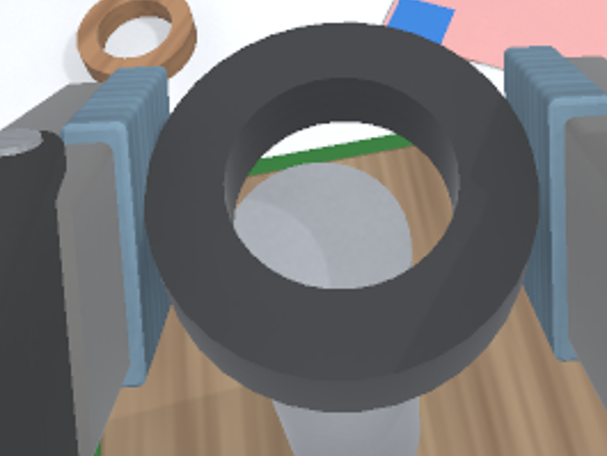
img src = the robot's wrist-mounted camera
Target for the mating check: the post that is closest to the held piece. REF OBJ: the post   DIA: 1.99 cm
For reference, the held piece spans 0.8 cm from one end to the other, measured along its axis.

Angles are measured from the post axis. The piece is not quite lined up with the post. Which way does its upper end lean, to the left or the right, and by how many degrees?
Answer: To the right, 3°
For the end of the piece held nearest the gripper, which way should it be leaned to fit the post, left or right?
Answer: left
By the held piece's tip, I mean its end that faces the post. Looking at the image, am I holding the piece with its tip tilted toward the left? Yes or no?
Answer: Yes
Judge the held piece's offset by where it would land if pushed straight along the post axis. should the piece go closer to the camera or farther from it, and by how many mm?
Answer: farther from the camera, 2 mm
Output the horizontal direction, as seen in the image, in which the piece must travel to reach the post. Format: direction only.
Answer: left
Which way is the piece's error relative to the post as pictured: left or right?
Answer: Right
